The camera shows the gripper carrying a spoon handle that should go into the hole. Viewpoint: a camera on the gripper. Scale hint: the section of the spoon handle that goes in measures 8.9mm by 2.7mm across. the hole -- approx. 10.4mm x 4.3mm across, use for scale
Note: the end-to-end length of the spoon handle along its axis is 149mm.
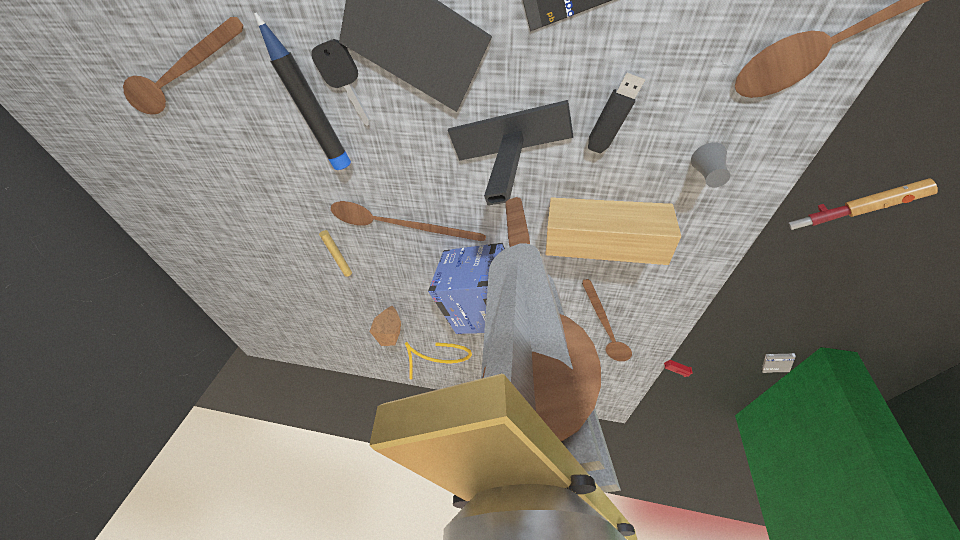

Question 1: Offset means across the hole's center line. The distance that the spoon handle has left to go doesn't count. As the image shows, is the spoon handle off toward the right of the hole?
Yes
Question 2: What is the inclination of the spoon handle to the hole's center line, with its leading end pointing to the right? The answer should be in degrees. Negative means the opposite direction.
-6
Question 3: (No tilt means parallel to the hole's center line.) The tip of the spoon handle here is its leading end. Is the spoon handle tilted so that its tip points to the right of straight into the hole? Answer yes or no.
no
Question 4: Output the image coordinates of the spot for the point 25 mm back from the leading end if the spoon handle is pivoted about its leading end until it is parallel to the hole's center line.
(506, 229)
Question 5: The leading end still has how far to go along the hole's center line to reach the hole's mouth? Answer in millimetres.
3.3 mm
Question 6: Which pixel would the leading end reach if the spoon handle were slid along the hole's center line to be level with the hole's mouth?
(513, 196)
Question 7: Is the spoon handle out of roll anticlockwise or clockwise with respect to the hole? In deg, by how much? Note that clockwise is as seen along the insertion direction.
Anticlockwise, 2 degrees
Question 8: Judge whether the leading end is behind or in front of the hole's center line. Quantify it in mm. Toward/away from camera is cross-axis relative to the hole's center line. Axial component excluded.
In front, 4.8 mm
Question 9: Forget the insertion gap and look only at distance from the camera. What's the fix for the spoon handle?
Move it away from the camera.
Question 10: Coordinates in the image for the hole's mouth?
(496, 199)
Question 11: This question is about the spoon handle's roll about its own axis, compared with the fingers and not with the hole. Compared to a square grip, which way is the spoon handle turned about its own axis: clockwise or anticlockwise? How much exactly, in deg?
Clockwise, 8 degrees
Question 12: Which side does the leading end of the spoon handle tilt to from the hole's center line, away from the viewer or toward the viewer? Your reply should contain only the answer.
Away
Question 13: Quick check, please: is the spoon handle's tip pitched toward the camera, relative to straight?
No
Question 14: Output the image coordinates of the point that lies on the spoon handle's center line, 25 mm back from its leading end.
(515, 215)
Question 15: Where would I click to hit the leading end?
(513, 199)
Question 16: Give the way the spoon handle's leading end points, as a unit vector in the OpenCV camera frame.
[0.04, -0.47, 0.88]
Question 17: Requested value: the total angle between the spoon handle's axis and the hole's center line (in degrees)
21 degrees
